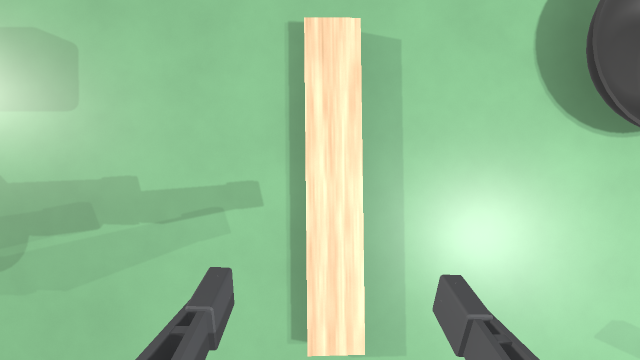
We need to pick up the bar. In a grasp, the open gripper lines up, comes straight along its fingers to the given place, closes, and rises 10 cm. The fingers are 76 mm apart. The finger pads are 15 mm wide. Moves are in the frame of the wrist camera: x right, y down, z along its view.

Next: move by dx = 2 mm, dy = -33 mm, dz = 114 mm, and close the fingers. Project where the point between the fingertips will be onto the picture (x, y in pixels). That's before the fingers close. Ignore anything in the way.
(329, 190)

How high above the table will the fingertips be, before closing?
9 mm

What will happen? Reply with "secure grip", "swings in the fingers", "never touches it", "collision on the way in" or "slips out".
secure grip

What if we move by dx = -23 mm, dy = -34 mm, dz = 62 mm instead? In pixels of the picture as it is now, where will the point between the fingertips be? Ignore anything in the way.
(291, 192)
